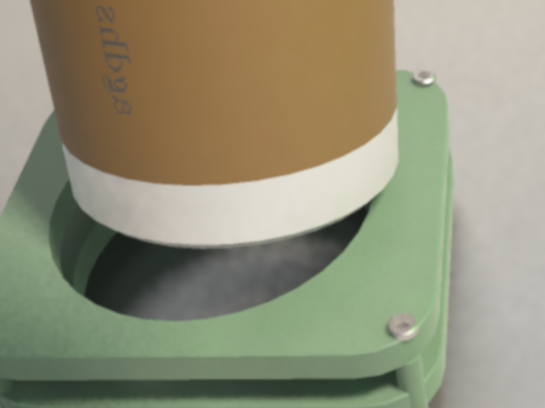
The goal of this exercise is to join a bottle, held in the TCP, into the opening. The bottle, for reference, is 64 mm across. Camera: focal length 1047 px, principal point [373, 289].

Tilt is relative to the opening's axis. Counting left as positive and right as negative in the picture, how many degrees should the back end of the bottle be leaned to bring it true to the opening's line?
8°

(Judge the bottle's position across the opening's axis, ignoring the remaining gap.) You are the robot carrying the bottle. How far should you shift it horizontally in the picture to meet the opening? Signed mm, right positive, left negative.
-6.7 mm

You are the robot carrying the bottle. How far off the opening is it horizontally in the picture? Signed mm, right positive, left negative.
+6.7 mm

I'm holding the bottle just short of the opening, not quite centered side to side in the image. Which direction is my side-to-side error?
Rightward.

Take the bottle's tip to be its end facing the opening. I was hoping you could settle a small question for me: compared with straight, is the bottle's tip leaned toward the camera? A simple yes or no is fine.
Yes

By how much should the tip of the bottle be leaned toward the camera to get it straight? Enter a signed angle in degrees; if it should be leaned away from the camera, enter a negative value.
-11°

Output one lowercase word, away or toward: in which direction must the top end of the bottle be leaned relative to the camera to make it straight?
toward

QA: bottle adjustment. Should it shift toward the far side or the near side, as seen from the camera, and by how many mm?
Far side, 2.7 mm

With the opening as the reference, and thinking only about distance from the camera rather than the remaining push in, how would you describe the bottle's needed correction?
Further from the camera
